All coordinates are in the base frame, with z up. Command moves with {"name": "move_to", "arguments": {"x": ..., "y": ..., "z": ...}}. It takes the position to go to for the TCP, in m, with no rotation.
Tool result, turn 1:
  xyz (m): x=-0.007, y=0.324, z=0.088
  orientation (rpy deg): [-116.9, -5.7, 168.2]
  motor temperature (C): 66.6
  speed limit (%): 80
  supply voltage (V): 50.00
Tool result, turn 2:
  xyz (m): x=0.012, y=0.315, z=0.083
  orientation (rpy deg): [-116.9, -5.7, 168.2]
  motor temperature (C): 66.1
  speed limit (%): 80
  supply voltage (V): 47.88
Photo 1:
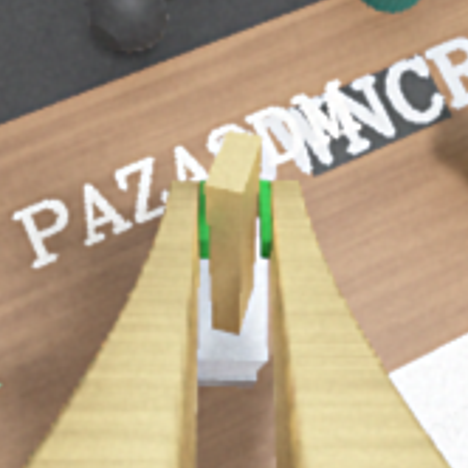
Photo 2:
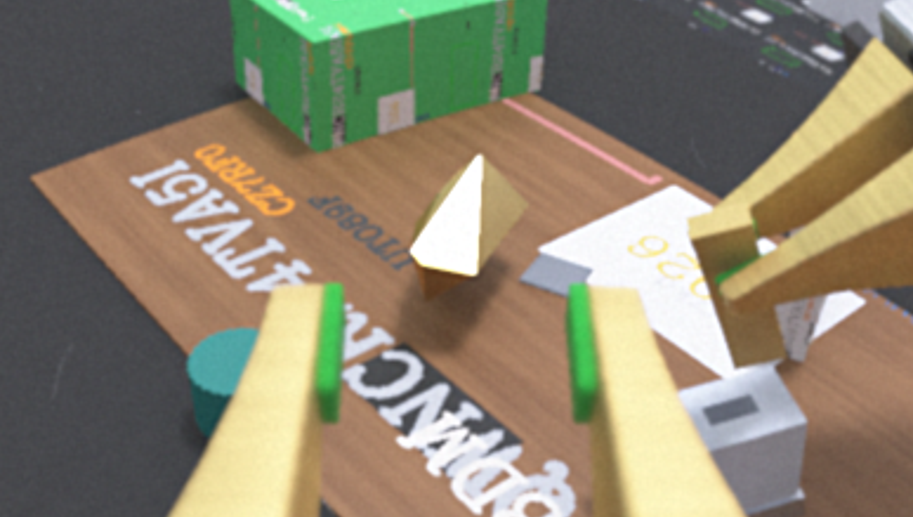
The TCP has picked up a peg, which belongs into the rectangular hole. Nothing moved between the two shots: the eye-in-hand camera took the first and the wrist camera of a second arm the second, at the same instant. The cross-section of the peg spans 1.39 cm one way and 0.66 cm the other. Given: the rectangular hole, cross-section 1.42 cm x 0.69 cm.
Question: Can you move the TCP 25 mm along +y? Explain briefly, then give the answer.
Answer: Now at x=0.012, y=0.315, z=0.083
Move by x=0.000, y=0.025, z=0.000
x: 0.012 + 0.000 = 0.012
y: 0.315 + 0.025 = 0.340
z: 0.083 + 0.000 = 0.083
So: {"name": "move_to", "arguments": {"x": 0.012, "y": 0.340, "z": 0.083}}

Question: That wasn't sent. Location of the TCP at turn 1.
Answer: x=-0.007, y=0.324, z=0.088
